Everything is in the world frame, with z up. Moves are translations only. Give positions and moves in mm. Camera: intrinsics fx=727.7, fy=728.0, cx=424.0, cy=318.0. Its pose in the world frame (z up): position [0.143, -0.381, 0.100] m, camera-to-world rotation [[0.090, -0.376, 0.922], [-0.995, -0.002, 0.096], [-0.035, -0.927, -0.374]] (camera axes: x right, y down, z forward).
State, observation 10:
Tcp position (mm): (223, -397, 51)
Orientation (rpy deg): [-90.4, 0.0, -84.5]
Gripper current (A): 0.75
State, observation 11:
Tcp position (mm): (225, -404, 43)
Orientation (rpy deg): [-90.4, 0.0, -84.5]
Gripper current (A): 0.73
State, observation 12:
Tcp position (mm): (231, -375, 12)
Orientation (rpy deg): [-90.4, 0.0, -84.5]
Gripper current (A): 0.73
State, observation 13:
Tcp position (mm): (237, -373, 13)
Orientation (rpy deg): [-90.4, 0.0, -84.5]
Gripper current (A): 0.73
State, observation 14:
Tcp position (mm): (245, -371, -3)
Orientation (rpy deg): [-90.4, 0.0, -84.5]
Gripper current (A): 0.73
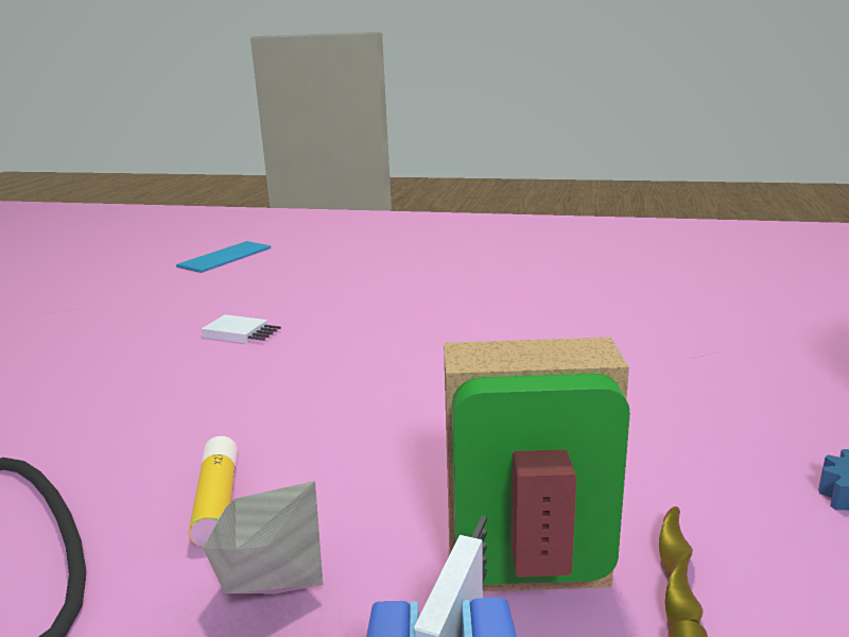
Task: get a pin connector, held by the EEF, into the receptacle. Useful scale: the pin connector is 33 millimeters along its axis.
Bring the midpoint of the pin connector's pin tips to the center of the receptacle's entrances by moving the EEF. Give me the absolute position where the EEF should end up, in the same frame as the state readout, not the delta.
(251, -384, -3)
